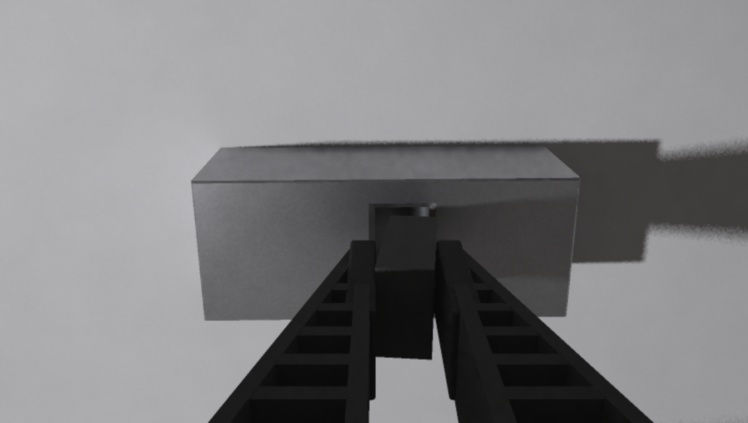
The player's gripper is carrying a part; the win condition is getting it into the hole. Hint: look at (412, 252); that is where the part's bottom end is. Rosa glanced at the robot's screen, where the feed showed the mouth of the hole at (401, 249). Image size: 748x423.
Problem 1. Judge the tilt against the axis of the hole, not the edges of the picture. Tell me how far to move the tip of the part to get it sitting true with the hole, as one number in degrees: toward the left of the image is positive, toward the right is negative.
6°

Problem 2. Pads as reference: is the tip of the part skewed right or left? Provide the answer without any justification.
right

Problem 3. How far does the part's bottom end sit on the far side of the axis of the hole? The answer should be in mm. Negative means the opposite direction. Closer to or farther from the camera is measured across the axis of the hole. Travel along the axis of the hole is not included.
0

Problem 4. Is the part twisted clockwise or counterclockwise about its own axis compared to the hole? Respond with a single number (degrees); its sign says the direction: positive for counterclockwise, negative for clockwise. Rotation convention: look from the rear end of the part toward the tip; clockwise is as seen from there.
0

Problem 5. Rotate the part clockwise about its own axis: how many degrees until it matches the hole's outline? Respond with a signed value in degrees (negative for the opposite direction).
0

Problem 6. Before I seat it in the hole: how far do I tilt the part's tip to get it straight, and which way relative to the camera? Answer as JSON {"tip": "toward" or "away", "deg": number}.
{"tip": "toward", "deg": 4}

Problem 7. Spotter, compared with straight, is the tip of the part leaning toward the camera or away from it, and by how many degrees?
Away from the camera, 4°

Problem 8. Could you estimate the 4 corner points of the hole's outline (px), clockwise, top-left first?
(374, 209), (429, 209), (427, 287), (375, 287)

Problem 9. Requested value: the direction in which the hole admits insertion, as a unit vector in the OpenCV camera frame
[-0.02, -0.32, 0.95]

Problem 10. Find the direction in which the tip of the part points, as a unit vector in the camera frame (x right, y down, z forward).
[0.10, -0.27, 0.96]

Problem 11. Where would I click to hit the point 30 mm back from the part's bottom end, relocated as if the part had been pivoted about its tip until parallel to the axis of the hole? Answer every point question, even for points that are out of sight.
(422, 306)

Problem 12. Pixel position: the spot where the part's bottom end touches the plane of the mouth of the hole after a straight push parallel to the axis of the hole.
(412, 249)
